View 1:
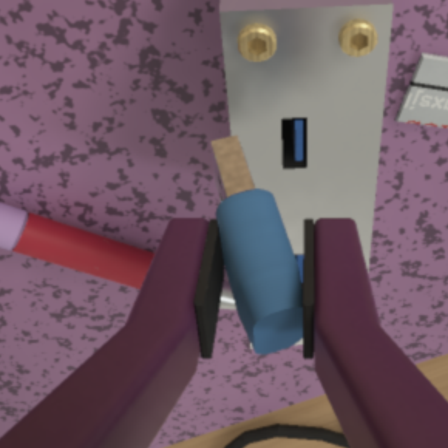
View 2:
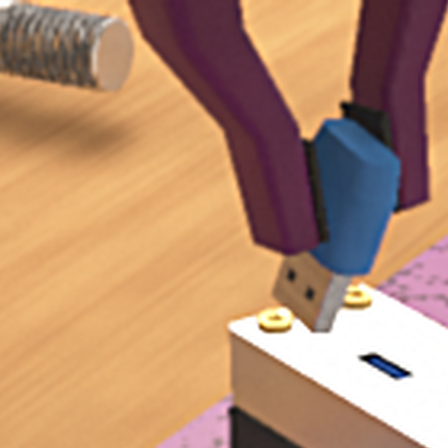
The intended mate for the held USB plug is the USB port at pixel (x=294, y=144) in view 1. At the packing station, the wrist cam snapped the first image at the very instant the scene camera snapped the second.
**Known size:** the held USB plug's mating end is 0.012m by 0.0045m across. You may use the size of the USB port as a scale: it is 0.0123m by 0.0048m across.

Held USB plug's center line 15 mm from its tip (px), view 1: (250, 237)
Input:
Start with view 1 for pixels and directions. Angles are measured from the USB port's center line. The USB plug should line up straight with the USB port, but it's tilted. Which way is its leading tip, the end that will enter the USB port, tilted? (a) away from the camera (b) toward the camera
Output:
b
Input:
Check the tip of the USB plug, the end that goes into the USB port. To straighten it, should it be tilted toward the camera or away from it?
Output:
Away from it
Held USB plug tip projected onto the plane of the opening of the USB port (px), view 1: (226, 122)
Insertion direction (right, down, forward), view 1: [-0.10, -0.61, 0.79]
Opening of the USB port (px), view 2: (385, 366)
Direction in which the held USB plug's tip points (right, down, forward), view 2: [-0.31, 0.76, 0.58]
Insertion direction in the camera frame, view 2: [0.01, 0.83, 0.56]
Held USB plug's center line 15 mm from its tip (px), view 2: (330, 230)
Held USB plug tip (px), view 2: (301, 315)
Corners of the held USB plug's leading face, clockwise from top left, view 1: (209, 140), (238, 133), (240, 176), (214, 182)
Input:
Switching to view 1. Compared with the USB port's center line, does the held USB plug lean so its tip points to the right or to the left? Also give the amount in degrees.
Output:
13 degrees left
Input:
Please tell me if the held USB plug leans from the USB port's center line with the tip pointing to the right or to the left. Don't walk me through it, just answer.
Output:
Left
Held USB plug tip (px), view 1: (225, 159)
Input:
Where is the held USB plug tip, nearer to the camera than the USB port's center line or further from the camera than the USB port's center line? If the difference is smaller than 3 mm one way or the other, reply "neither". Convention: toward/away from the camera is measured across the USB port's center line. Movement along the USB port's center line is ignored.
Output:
Nearer
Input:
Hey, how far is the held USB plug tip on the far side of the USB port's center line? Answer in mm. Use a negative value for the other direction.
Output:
-6
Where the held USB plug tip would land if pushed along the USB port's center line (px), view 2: (302, 372)
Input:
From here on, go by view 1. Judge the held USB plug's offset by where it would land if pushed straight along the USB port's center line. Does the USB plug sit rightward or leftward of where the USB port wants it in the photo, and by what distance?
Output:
Leftward, 12 mm
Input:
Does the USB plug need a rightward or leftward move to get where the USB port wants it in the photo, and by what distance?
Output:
Rightward, 12 mm
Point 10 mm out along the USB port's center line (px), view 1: (299, 182)
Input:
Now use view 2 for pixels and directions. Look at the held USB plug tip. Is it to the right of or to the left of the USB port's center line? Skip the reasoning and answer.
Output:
Left
